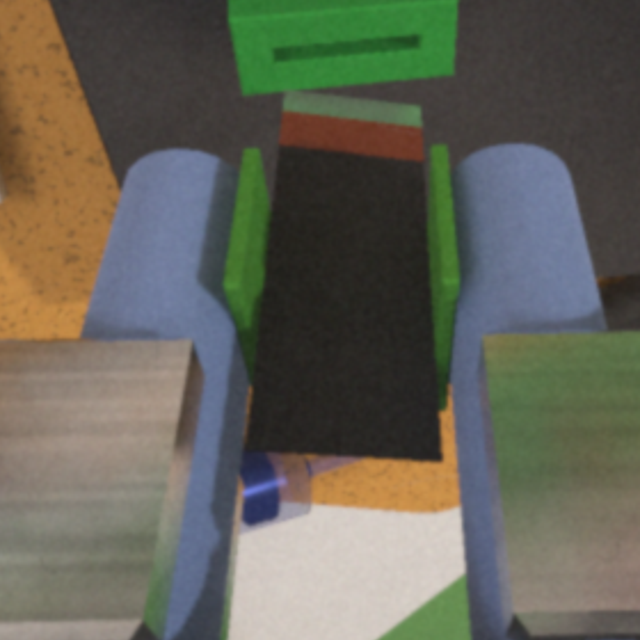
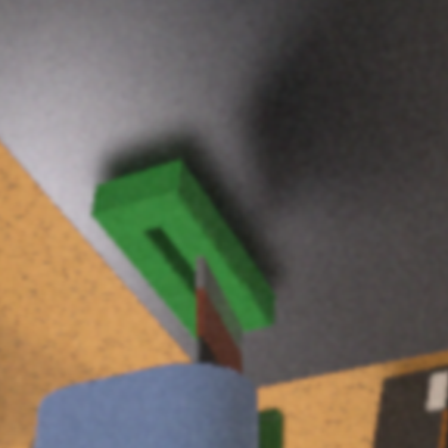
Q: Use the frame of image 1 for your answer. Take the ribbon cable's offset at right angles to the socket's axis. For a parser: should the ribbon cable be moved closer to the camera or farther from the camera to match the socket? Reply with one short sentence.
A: It should be moved closer to the camera.
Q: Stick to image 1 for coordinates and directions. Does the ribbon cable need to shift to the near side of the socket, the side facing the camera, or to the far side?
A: near
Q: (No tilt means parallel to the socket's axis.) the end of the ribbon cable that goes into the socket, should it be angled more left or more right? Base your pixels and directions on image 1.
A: left
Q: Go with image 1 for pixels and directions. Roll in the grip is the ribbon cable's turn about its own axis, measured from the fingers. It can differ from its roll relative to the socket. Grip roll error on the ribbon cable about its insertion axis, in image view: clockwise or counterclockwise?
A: clockwise
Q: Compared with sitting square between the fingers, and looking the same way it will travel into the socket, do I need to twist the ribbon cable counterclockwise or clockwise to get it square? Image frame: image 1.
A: counterclockwise
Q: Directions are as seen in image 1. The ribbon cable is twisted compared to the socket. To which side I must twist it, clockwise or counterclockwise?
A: Counterclockwise
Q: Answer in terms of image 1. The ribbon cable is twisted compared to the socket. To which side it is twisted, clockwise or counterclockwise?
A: Clockwise
